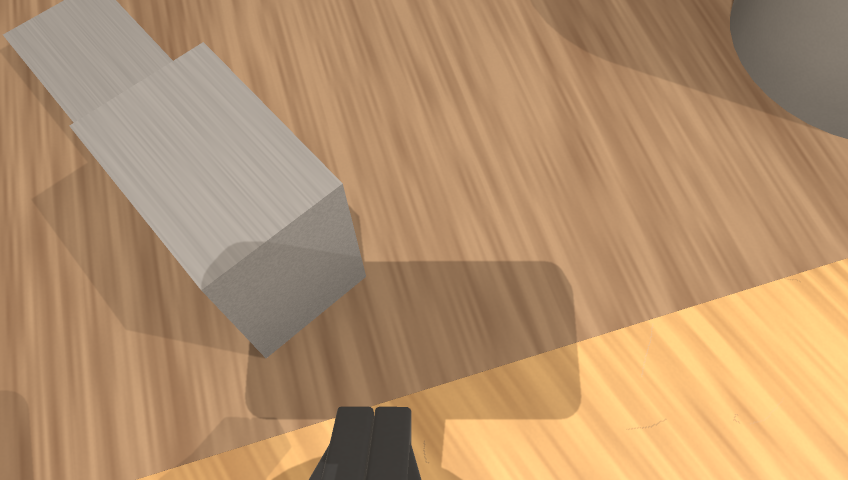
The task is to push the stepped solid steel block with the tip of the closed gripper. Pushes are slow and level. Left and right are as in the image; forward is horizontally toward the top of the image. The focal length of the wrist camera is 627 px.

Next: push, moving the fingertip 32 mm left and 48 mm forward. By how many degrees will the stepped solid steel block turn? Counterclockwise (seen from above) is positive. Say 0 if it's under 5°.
0

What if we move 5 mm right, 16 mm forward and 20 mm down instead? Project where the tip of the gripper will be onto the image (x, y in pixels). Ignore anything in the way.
(409, 362)

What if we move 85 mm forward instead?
(387, 52)

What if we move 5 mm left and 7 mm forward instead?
(350, 388)
